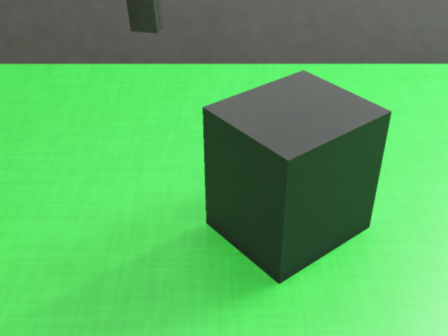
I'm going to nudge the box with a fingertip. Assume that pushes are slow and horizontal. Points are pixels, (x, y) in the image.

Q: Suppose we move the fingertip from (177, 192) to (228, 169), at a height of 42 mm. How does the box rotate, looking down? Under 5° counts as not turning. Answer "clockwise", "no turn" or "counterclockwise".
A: clockwise
